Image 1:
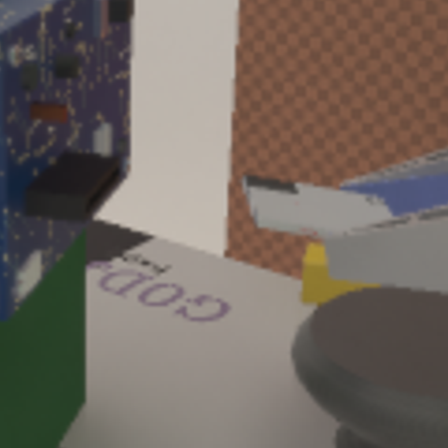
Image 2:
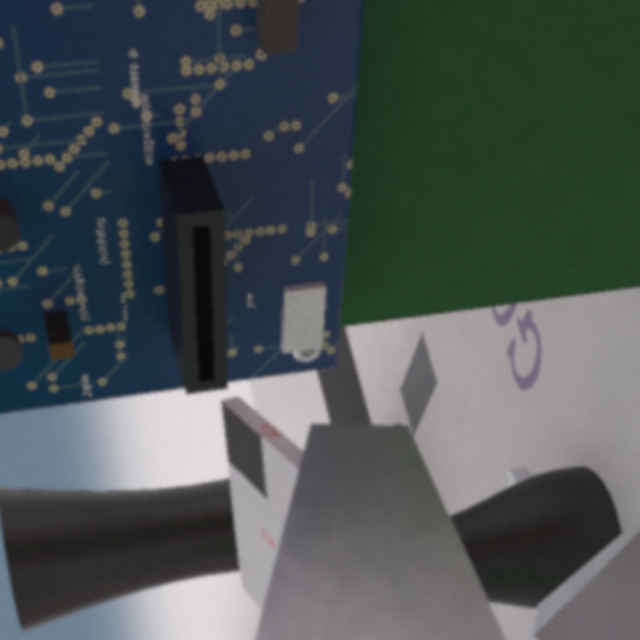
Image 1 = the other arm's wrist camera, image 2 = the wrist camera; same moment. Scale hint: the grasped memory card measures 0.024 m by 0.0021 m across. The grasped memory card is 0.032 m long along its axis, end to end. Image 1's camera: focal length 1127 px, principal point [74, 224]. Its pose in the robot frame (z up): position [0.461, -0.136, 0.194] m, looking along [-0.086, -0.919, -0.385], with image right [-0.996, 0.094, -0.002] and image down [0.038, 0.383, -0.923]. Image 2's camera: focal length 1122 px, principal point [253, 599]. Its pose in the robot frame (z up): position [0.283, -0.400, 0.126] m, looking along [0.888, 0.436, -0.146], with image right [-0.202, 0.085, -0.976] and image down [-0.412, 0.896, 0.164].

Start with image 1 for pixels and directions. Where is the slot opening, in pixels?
[103, 188]

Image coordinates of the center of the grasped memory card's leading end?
[249, 198]

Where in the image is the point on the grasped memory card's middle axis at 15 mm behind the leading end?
[317, 210]

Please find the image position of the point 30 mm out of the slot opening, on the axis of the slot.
[235, 203]

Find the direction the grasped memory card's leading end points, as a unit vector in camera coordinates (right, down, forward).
[-0.98, -0.17, -0.07]

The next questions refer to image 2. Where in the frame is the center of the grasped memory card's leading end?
[239, 495]

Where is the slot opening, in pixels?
[204, 308]

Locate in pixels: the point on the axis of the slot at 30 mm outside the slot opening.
[253, 457]

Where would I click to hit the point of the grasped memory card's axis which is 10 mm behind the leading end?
[274, 530]

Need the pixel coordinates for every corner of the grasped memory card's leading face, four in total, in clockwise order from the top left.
[219, 399], [237, 395], [257, 581], [241, 586]

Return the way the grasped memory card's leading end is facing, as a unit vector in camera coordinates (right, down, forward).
[-0.38, -0.46, 0.80]

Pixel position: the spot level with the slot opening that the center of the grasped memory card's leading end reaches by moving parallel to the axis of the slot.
[187, 326]

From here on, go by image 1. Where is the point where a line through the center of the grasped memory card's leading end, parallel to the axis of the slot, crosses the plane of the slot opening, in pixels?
[100, 181]

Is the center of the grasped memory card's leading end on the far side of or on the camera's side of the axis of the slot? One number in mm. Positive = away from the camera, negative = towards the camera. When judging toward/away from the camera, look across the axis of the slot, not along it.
-3.1

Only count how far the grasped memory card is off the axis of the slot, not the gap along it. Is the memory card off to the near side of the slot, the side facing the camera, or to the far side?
near

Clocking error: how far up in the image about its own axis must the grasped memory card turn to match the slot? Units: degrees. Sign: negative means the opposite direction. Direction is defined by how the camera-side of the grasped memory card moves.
0

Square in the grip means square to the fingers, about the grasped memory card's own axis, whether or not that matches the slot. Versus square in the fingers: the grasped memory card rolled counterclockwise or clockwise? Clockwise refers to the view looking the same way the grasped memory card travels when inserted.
clockwise

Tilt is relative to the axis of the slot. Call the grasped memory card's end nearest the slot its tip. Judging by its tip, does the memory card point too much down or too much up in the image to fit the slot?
up

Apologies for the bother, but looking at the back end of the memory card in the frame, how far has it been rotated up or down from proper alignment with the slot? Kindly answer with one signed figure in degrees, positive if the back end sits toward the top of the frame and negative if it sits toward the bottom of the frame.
-3°

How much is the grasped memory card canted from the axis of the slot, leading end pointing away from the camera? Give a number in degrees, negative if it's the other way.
-21

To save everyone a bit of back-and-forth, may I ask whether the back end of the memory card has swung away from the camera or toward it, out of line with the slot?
Away

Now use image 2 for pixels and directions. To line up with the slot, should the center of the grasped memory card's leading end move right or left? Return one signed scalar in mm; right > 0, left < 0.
+2.9

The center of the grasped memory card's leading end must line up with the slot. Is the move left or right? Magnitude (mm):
2.9 mm right
